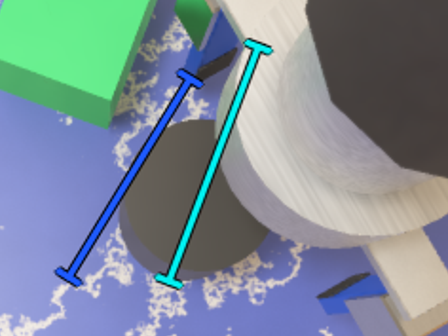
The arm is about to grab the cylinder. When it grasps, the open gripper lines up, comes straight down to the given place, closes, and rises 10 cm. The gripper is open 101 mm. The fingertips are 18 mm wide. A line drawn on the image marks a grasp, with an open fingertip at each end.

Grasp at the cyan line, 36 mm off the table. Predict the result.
It's held firmly, and lifts cleanly.
